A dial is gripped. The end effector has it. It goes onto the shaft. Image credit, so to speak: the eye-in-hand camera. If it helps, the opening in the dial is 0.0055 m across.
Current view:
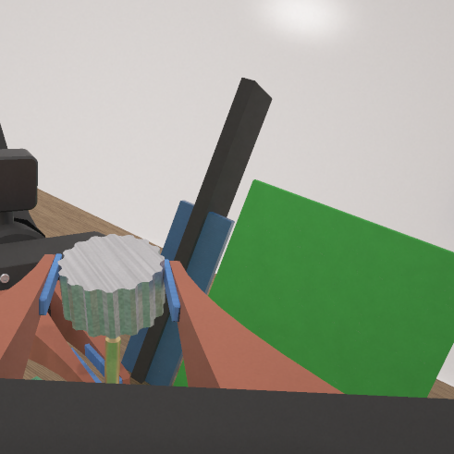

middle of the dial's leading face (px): (113, 303)
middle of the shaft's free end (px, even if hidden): (112, 336)
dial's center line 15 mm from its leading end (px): (111, 264)
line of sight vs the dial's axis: 52.6°
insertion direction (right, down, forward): [-0.03, 0.96, 0.27]
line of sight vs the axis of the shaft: 56.7°
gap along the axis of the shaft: 0.0126 m
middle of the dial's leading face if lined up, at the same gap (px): (113, 302)
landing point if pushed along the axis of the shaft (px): (112, 336)
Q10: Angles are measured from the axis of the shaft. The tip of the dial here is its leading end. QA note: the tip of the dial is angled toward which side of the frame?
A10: Right
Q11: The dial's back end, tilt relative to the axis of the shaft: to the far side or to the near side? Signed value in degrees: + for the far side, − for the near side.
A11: -8.0
